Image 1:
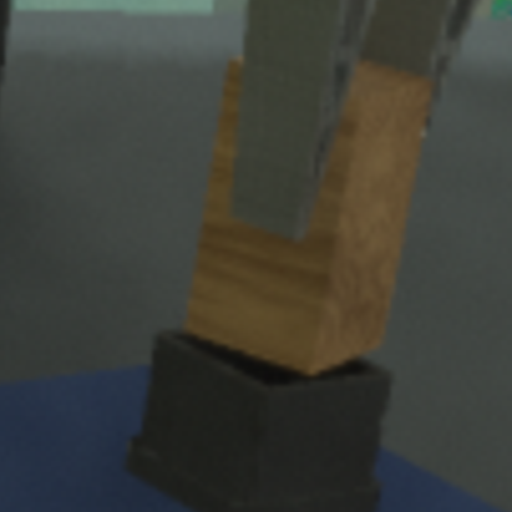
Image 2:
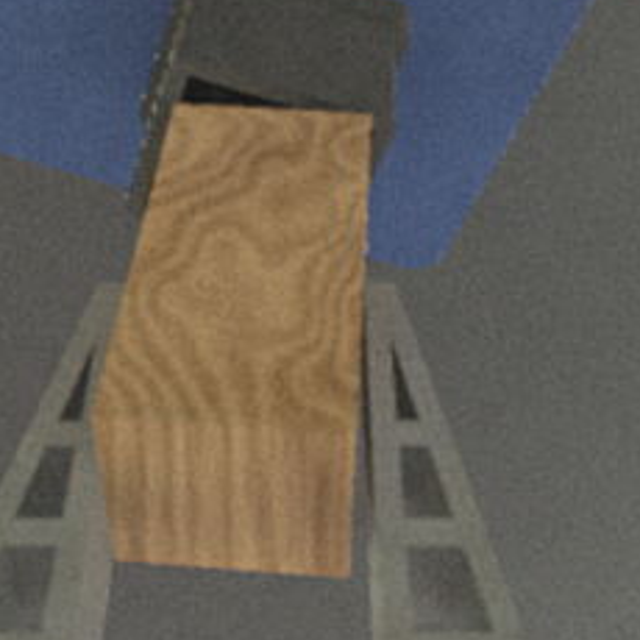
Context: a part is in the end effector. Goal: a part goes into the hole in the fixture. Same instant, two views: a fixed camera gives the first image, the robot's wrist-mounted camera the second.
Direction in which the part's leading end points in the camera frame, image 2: [0.08, -0.58, 0.81]
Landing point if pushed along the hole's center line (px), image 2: (275, 170)
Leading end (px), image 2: (274, 181)
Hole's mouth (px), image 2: (254, 170)
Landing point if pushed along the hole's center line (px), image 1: (281, 350)
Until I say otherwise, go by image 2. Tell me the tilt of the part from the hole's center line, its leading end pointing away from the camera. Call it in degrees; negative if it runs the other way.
0
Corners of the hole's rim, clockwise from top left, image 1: (171, 335), (280, 322), (378, 371), (268, 387)
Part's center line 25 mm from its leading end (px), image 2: (254, 318)
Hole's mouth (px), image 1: (274, 353)
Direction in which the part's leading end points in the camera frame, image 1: [-0.15, 0.89, 0.42]
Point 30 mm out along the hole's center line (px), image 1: (302, 196)
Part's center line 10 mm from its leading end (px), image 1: (293, 286)
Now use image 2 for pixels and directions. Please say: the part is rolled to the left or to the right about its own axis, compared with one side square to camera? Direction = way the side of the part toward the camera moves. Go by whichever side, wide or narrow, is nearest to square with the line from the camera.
Left
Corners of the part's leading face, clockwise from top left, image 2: (174, 104), (371, 114), (365, 253), (186, 242)
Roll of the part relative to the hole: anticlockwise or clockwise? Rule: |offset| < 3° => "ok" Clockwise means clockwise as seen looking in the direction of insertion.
Anticlockwise
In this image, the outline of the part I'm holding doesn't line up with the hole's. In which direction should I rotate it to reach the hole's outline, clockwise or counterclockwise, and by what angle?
Clockwise, 18°.
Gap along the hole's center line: 2.3 mm
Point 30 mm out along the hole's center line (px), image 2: (227, 334)
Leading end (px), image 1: (284, 338)
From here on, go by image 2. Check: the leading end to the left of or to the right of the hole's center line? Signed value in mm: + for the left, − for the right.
-3.0
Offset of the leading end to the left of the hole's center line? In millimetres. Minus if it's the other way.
-3.0
